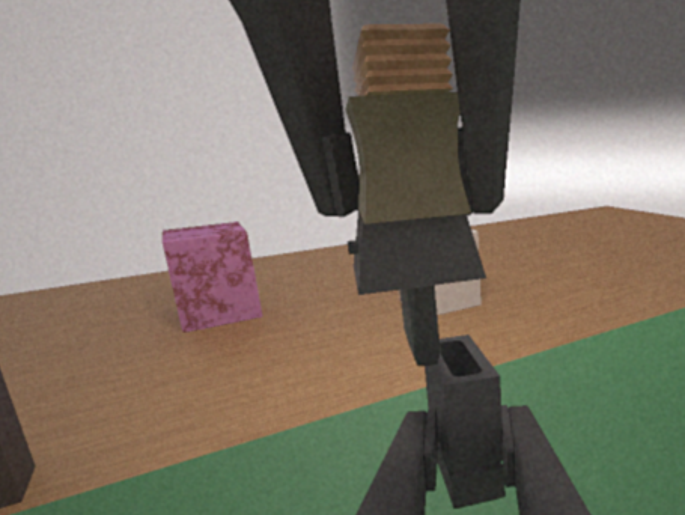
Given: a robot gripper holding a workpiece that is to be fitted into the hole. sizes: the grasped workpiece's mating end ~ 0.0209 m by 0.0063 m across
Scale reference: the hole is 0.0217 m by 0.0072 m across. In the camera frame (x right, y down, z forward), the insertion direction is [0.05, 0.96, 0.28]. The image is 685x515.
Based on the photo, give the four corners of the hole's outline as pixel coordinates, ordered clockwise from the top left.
(434, 343), (461, 339), (484, 372), (453, 378)
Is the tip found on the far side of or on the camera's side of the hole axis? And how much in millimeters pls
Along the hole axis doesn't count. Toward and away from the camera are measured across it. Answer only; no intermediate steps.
far side, 4.5 mm
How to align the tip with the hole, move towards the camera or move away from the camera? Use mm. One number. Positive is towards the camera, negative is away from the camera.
4.5
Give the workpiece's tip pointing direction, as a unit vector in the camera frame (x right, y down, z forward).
[0.06, 0.96, 0.28]
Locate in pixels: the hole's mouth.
(457, 357)
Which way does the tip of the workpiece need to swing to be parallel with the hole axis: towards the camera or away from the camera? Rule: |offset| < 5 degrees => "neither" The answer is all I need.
neither
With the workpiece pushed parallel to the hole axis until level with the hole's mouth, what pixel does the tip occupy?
(422, 352)
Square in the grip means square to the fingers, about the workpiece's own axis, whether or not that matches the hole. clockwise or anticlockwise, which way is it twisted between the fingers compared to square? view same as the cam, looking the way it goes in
anticlockwise
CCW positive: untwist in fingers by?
-31°
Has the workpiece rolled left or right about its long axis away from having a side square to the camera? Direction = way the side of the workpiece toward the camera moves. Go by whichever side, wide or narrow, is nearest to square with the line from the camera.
right
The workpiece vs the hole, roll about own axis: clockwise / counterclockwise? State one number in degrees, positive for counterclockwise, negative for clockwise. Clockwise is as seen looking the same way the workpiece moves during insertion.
0
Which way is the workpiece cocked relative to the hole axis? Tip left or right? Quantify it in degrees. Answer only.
right, 1 degree
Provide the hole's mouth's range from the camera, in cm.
12.4 cm
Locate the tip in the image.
(422, 352)
